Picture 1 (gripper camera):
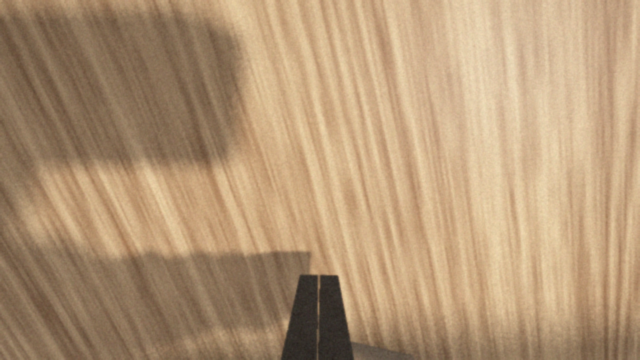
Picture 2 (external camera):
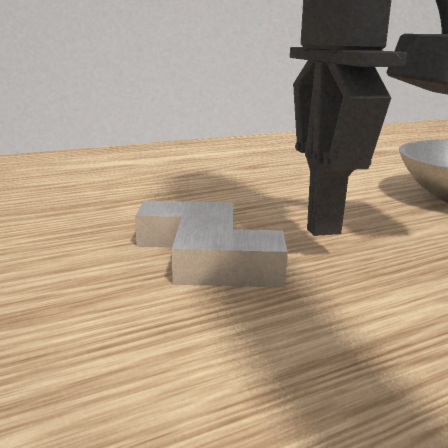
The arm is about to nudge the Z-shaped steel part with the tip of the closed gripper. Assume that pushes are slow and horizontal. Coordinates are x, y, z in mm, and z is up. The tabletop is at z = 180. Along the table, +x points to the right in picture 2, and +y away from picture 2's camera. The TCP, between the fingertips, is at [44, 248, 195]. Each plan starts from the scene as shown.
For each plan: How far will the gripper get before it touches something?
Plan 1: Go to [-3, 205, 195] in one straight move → About 22 mm
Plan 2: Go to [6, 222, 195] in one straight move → About 19 mm
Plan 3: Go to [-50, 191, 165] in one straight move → About 21 mm
